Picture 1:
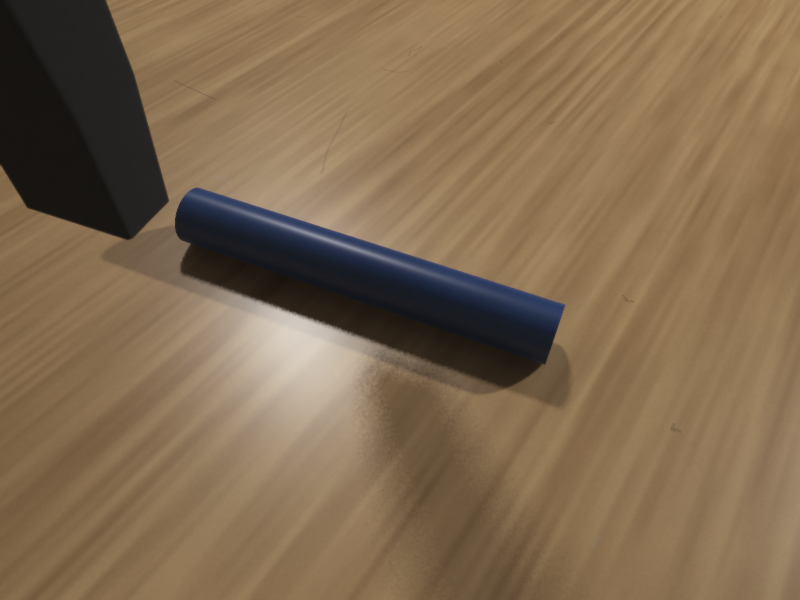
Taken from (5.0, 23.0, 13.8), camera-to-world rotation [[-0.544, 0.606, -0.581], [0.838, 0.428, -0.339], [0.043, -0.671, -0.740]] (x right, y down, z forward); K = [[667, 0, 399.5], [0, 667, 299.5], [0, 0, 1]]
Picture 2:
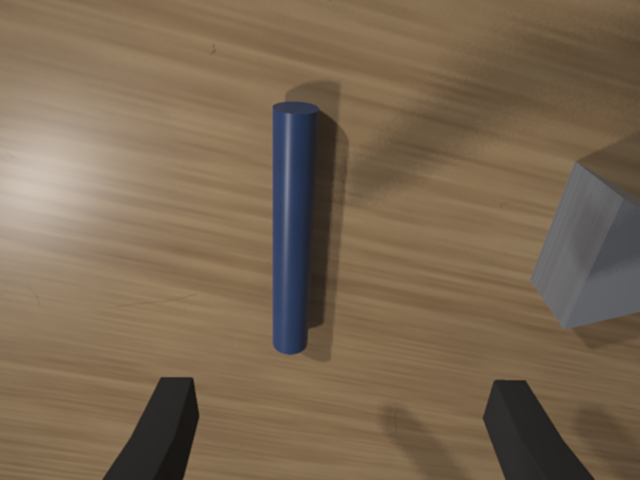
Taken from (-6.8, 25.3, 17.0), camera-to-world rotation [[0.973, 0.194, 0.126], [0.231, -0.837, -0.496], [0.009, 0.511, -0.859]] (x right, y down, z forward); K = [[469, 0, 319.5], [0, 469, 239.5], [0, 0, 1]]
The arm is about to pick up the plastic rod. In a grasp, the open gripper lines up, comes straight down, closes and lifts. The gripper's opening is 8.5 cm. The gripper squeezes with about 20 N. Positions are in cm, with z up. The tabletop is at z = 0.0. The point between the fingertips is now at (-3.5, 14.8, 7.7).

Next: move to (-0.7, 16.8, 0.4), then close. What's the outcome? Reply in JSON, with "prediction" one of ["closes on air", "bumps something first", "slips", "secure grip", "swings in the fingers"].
{"prediction": "bumps something first"}
